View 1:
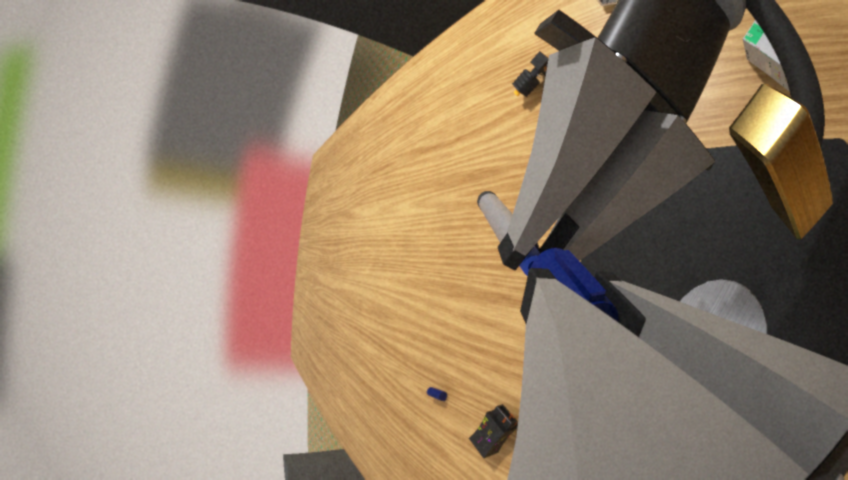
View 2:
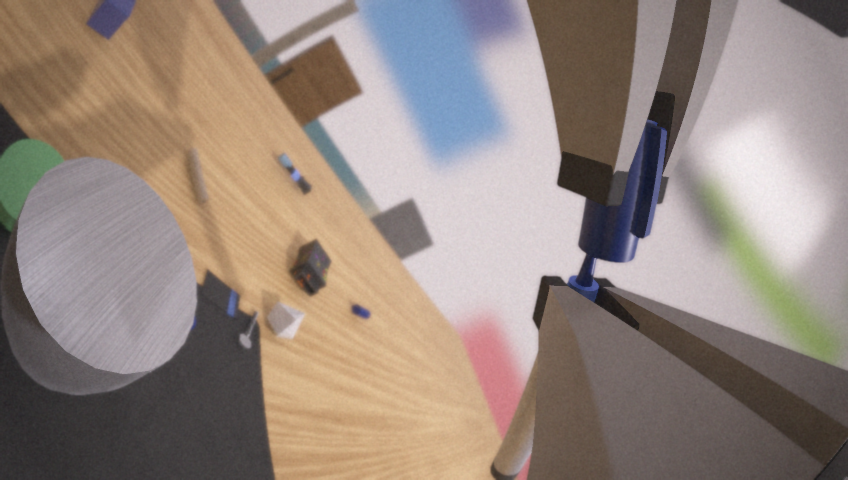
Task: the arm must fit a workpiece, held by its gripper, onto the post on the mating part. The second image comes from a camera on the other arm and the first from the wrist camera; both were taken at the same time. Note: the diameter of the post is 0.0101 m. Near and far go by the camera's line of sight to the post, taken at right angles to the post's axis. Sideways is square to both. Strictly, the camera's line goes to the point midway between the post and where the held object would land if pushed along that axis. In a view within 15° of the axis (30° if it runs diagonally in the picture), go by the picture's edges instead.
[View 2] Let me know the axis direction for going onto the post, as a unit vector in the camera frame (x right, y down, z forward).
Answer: [-0.06, 0.92, 0.39]

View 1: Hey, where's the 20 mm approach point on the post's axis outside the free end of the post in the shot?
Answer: (562, 308)

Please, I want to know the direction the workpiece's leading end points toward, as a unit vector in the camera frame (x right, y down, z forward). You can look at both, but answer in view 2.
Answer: [-0.02, 0.93, 0.36]

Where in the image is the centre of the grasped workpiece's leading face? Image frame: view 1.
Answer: (551, 268)

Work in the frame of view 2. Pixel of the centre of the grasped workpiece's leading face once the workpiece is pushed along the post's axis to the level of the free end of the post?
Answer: (603, 259)

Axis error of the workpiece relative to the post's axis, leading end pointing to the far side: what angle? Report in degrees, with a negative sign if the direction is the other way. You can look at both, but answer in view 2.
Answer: 0

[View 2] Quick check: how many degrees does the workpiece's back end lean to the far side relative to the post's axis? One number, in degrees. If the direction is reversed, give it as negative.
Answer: 0

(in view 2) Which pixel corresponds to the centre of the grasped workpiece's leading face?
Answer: (606, 250)

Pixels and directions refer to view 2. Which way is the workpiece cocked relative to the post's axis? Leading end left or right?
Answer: Right

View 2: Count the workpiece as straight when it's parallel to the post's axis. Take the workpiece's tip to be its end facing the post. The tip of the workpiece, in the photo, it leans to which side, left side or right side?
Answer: right

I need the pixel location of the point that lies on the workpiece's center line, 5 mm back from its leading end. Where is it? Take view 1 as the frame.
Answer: (556, 275)

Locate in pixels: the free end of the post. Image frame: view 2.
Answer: (592, 251)

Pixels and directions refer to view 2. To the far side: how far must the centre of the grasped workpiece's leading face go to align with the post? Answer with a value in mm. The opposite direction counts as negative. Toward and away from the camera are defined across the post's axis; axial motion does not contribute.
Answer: 4

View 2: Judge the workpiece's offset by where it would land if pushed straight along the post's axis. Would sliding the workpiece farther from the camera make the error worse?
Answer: No

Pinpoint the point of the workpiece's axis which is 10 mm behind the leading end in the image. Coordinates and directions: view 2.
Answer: (613, 212)

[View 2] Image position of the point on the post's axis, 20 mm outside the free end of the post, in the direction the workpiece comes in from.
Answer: (609, 177)

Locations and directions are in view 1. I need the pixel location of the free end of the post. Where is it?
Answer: (542, 278)

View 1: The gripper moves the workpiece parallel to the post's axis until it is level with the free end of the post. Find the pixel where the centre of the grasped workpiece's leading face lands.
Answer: (549, 265)

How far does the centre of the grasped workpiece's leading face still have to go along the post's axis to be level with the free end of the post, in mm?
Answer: 2 mm

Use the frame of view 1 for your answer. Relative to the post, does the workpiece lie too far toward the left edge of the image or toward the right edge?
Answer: It lies too far toward the right edge.

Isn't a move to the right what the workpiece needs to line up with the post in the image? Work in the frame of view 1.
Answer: No
